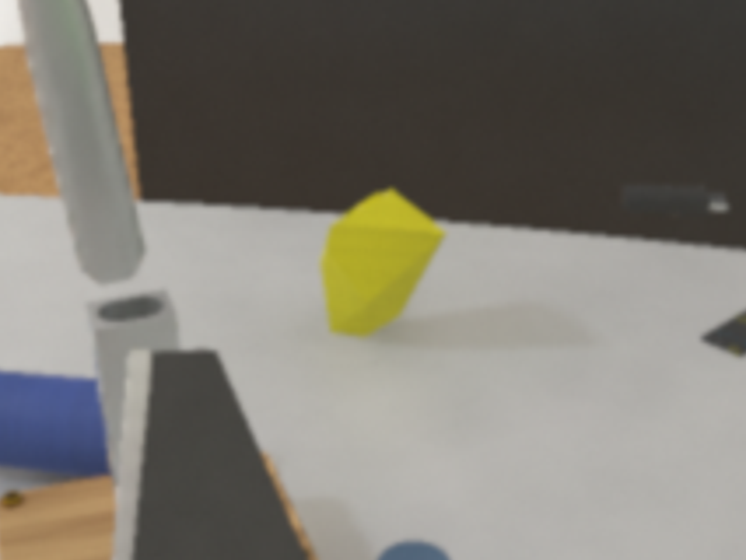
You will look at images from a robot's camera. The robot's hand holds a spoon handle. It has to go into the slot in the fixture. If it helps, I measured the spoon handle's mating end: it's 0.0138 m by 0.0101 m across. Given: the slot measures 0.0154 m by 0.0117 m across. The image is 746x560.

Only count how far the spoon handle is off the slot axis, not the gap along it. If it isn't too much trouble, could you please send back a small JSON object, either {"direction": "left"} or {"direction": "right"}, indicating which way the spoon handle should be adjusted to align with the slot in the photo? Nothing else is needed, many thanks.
{"direction": "right"}

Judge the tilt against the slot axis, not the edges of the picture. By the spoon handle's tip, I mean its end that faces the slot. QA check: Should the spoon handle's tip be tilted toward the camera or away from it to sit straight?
The tip should be tilted 4.0° away from the camera.

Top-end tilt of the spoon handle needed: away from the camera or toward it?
The top end needs tilting 4.0° toward the camera.

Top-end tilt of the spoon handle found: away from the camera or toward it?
The top end is tilted 4.0° away from the camera.

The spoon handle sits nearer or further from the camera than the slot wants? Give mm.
Nearer, 21.2 mm.

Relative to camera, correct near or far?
Far

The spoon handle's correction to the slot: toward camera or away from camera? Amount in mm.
Away from camera, 21.2 mm.

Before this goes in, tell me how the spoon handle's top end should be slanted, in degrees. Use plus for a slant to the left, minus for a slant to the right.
-6.0°

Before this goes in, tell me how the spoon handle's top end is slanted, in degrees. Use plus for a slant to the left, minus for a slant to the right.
+6.0°

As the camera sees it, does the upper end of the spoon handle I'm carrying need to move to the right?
Yes
